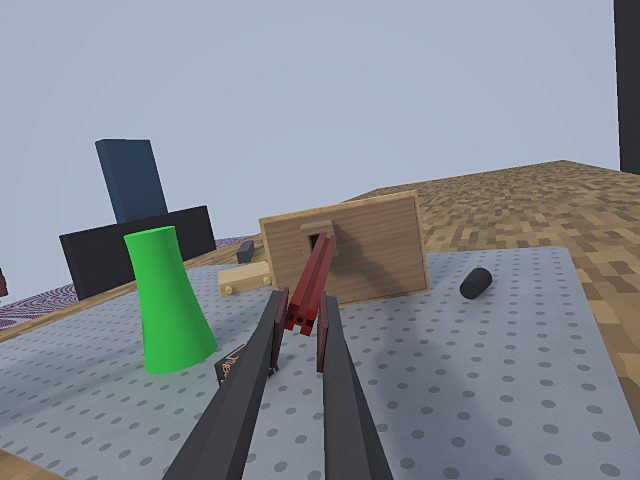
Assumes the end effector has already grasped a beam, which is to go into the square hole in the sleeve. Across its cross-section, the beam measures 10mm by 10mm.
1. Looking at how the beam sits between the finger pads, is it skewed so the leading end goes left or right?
Right
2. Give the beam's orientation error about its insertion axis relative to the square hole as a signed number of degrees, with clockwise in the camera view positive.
28°
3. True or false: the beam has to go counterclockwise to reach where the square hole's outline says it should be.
True.
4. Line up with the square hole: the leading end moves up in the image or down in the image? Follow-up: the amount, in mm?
Down, 3 mm
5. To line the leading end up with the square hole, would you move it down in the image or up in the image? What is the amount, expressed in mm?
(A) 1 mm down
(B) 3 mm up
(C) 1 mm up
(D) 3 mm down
D
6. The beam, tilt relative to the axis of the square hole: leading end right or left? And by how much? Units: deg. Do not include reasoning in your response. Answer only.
Right, 7°
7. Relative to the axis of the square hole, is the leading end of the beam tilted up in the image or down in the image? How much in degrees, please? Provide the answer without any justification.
Up, 6°
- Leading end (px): [326, 241]
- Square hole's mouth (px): [318, 243]
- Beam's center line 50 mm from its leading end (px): [316, 270]
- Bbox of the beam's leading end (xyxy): [316, 231, 337, 251]
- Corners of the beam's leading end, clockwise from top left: [321, 231], [337, 236], [332, 251], [316, 246]
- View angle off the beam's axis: 17°
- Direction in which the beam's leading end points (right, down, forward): [0.10, -0.27, 0.96]
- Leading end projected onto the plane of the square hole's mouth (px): [326, 238]
